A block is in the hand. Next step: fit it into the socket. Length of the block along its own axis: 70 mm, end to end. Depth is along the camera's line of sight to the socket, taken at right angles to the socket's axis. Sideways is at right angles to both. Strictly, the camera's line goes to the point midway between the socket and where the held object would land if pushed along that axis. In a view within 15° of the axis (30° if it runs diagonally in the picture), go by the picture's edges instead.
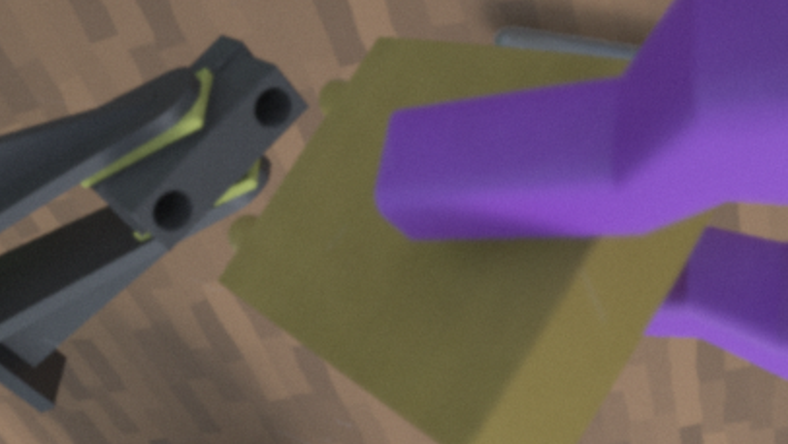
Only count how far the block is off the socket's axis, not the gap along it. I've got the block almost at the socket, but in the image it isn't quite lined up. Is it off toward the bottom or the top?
top
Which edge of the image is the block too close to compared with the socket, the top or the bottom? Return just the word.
top
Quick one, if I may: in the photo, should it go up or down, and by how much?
Down, 4.5 mm
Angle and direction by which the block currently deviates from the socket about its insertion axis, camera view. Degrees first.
11° counterclockwise
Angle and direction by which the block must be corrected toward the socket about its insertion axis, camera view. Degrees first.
11° clockwise
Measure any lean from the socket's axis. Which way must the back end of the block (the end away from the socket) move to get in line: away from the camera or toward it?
Away from the camera
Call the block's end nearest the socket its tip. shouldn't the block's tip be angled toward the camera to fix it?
yes
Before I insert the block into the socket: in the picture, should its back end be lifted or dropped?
Dropped
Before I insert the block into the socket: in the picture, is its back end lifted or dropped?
Lifted
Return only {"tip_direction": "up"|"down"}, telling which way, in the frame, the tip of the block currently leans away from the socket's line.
{"tip_direction": "down"}
